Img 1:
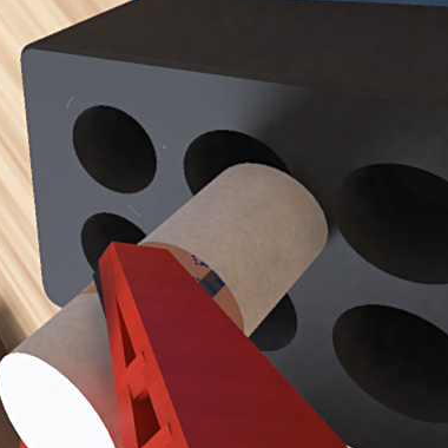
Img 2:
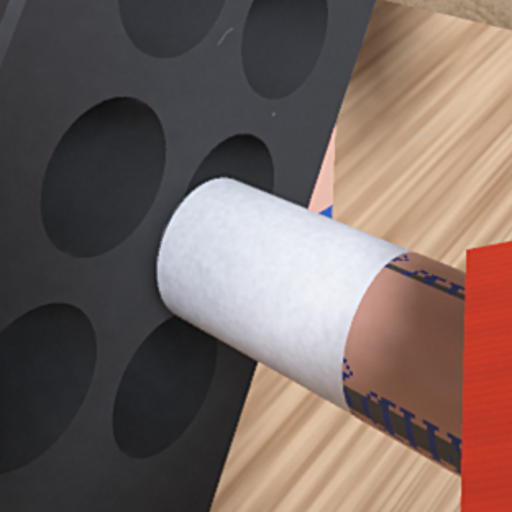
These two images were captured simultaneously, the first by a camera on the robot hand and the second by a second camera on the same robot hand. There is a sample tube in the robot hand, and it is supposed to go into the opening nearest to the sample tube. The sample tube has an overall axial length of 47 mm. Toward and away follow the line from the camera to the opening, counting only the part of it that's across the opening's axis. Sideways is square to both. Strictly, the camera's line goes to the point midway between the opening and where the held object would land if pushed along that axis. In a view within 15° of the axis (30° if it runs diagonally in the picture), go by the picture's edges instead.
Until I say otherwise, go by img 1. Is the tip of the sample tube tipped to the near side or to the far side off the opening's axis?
near side
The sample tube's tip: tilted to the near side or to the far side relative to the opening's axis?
near side
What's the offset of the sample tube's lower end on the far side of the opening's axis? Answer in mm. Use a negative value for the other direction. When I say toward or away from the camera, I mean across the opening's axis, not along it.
-0.5
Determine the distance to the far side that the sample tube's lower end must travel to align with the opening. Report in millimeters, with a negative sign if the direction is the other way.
+0.5
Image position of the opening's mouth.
(236, 180)
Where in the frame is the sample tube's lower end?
(270, 210)
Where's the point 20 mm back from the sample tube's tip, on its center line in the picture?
(194, 285)
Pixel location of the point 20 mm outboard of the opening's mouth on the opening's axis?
(163, 243)
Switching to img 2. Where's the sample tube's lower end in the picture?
(202, 244)
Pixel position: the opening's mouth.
(229, 202)
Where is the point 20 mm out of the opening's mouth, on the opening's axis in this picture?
(390, 277)
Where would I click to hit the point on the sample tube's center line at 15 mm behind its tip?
(317, 299)
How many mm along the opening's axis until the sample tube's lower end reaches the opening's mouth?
0.5 mm
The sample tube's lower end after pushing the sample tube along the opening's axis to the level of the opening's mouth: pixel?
(198, 242)
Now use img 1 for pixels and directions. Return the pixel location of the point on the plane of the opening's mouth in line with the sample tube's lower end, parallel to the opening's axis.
(272, 208)
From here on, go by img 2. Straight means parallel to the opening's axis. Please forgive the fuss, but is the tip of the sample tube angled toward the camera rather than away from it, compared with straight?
No
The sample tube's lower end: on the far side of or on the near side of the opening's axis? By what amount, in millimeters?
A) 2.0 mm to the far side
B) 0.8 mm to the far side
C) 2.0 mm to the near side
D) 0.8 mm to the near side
C
